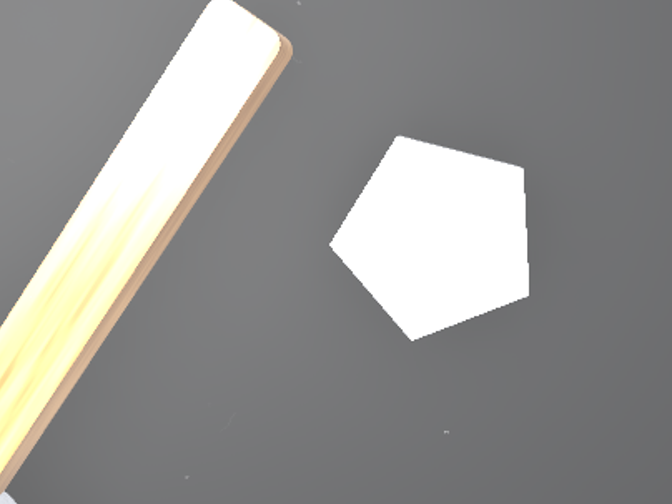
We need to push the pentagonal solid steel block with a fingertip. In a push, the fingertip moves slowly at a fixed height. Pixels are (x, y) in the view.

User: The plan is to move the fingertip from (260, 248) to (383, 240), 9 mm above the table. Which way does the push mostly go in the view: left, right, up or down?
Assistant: right

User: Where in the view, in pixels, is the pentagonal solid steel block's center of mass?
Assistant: (438, 234)

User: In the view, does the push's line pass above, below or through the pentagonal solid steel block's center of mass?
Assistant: Through it

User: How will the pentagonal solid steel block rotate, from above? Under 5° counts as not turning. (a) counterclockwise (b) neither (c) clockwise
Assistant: b
